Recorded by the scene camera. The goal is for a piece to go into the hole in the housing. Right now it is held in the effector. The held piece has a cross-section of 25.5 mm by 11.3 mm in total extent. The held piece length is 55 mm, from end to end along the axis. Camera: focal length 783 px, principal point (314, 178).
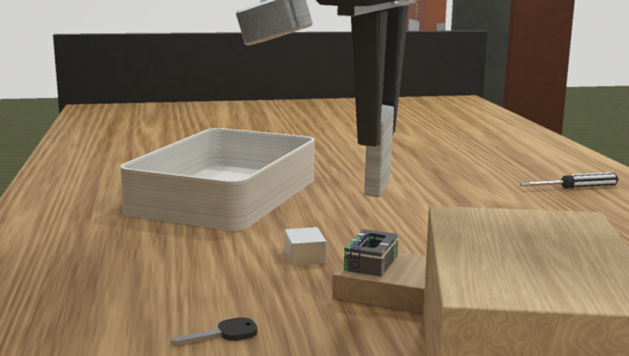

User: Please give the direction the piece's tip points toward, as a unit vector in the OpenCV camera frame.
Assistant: [0.00, 0.87, 0.49]
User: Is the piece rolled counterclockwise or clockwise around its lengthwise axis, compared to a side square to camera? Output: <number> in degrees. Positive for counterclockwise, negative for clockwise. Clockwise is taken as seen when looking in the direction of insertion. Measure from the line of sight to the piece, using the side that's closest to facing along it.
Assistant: -16
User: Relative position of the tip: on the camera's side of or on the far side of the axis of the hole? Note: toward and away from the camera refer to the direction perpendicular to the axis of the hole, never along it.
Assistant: camera's side
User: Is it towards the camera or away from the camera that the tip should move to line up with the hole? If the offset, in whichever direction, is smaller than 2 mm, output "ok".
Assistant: away
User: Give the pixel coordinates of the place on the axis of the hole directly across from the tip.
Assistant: (373, 185)
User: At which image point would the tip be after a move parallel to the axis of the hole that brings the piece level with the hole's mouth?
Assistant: (375, 242)
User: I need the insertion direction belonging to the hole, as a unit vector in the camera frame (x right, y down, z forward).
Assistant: [-0.01, 0.96, 0.28]
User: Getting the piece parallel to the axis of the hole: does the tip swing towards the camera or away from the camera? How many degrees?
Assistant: towards, 13°
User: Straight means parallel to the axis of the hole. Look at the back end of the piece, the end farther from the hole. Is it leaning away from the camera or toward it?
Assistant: Toward it
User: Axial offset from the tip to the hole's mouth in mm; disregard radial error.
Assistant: 39.6 mm
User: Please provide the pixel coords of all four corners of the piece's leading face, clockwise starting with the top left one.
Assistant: (374, 177), (390, 180), (379, 198), (363, 194)
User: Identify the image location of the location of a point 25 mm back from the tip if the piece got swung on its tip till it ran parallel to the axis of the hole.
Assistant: (378, 151)
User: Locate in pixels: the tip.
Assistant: (377, 187)
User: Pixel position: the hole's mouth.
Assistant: (371, 240)
